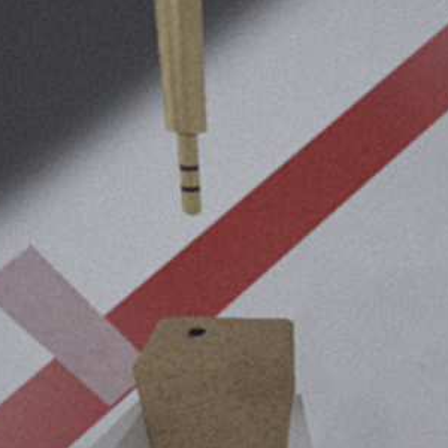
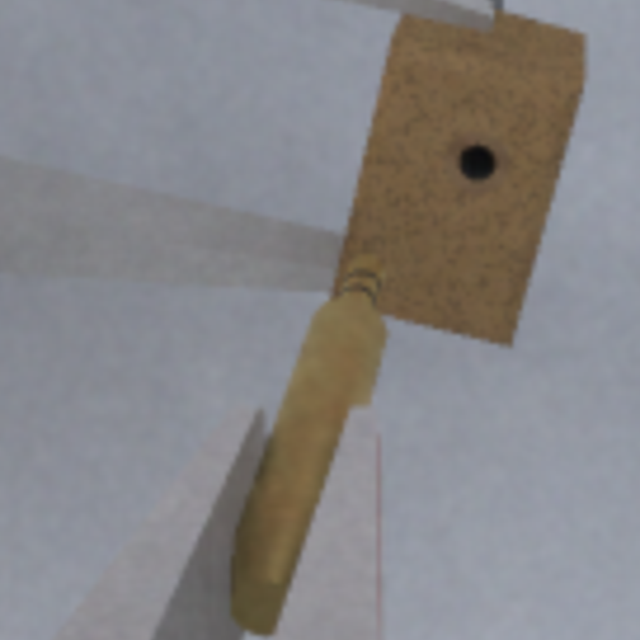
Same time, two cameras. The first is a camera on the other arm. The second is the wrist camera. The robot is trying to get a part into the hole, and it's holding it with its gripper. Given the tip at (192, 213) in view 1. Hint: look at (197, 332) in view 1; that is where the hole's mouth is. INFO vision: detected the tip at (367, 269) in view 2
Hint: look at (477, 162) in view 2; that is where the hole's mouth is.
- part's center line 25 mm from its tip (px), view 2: (330, 390)
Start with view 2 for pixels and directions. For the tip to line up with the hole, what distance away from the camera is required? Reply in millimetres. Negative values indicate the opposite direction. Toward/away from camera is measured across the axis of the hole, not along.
-5
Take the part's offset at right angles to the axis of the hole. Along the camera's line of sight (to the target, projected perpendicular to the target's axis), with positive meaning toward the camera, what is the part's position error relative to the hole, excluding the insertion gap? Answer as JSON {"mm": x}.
{"mm": -5}
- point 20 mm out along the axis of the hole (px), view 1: (185, 246)
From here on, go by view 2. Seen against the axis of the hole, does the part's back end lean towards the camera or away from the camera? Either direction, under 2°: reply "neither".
away
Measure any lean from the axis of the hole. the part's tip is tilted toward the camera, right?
yes
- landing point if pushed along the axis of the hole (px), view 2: (400, 179)
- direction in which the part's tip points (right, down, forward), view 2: [-0.01, -0.43, 0.90]
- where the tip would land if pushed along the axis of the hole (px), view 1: (209, 350)
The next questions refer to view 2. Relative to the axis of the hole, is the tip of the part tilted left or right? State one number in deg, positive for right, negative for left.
-1
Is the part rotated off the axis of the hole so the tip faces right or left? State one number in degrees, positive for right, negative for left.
-1
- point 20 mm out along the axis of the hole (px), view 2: (464, 219)
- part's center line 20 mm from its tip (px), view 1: (184, 90)
